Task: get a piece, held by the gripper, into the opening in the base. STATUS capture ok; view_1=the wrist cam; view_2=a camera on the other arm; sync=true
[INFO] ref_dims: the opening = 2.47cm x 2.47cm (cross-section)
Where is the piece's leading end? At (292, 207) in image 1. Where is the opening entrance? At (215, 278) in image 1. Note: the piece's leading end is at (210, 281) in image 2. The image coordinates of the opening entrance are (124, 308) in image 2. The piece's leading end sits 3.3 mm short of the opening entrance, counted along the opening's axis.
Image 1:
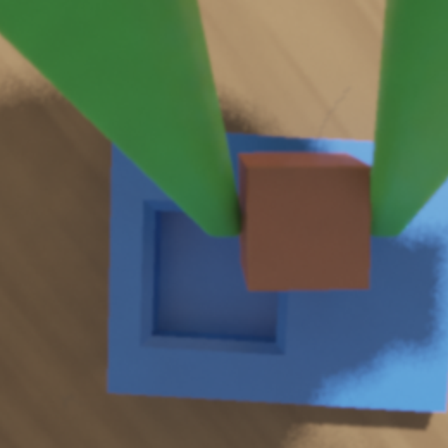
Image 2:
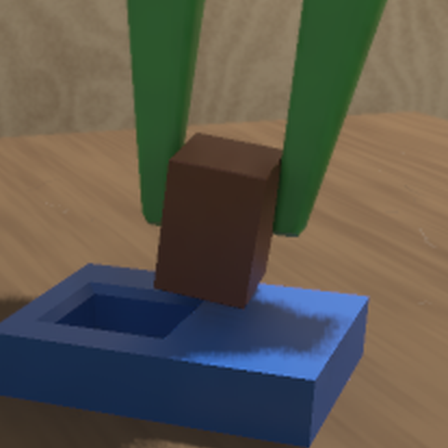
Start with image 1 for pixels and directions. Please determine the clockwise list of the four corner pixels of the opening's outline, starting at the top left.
(153, 210), (281, 218), (275, 344), (150, 337)

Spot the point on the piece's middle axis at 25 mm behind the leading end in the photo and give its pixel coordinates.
(307, 226)

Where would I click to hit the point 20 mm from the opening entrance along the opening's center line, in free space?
(202, 290)

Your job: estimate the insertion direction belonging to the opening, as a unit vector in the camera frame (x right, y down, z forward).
[0.00, -0.20, 0.98]

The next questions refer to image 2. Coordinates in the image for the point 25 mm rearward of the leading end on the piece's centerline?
(227, 170)

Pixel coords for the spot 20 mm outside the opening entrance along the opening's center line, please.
(124, 215)

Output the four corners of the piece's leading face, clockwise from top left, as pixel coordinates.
(179, 255), (265, 274), (244, 310), (153, 289)

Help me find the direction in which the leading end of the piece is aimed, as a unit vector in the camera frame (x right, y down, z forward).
[-0.09, 0.82, 0.56]

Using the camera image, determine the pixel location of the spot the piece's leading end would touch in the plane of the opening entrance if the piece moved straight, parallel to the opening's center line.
(209, 296)

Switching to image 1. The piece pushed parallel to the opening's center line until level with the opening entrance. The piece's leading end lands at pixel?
(293, 206)

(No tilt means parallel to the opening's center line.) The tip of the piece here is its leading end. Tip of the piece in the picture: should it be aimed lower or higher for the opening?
lower

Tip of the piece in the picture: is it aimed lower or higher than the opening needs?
higher

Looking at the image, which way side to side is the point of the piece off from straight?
Left

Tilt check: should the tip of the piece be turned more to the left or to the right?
right

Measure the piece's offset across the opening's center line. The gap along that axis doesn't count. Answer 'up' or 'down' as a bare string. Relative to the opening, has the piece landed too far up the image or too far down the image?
up

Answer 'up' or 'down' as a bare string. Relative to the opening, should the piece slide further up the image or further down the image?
down

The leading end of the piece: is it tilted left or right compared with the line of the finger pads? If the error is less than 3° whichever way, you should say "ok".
left

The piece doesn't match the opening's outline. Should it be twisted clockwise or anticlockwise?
clockwise

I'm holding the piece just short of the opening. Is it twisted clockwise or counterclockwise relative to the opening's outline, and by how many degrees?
Counterclockwise, 3 degrees.

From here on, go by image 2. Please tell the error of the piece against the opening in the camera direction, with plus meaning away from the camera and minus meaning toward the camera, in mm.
+9.0 mm

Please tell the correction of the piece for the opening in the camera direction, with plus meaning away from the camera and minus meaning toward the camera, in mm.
-9.0 mm
